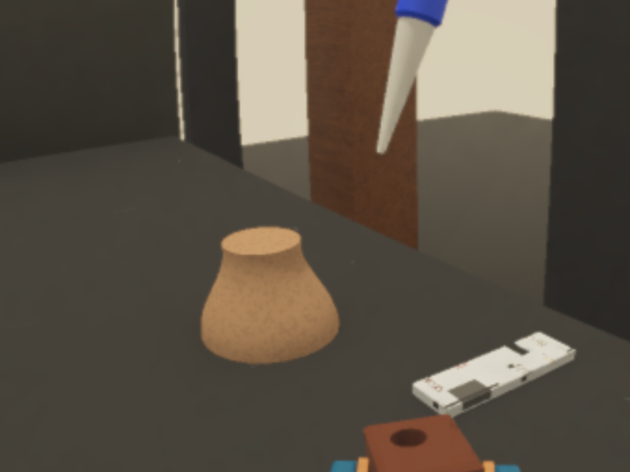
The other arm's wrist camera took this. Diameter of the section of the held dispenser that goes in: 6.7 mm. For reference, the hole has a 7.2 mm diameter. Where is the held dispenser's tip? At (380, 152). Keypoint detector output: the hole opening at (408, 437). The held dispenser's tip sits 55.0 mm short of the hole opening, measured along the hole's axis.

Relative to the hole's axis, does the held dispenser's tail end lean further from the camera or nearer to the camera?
further
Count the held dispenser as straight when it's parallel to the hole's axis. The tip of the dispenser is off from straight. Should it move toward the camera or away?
away
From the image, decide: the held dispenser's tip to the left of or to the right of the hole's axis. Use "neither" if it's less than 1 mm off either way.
left
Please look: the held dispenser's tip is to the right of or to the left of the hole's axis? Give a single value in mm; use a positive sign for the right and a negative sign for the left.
-1.6
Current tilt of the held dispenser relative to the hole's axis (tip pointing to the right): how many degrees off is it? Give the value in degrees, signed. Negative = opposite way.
-18
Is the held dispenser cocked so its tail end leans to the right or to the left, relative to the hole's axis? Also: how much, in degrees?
18 degrees right
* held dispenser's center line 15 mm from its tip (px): (403, 69)
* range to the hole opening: 12.7 cm
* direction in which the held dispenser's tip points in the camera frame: [-0.26, 0.97, -0.02]
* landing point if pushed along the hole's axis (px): (400, 438)
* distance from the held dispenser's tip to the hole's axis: 1.7 mm
